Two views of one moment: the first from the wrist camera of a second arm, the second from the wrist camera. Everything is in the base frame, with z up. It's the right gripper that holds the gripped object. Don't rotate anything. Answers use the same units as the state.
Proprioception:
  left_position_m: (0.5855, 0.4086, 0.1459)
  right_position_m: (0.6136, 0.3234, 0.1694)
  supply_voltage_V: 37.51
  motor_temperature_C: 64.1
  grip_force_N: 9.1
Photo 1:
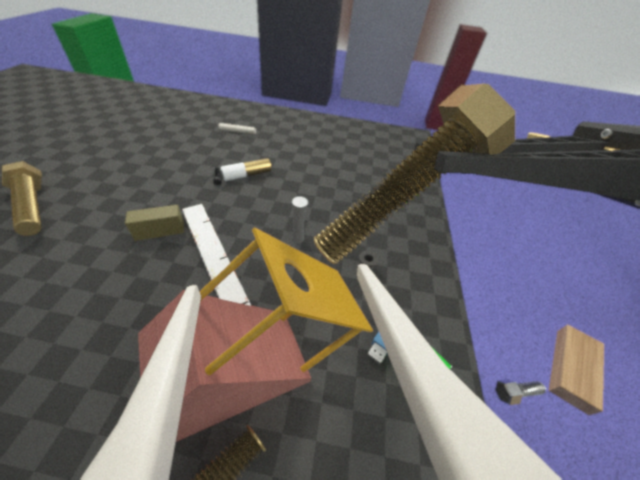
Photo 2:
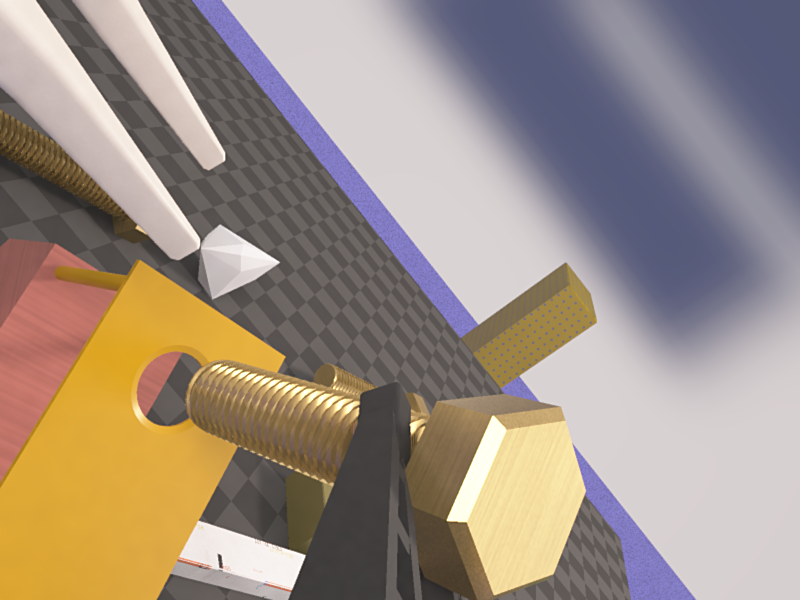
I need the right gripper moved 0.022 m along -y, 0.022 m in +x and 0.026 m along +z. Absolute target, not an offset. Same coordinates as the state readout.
(0.6356, 0.3014, 0.1954)
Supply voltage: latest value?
37.51 V
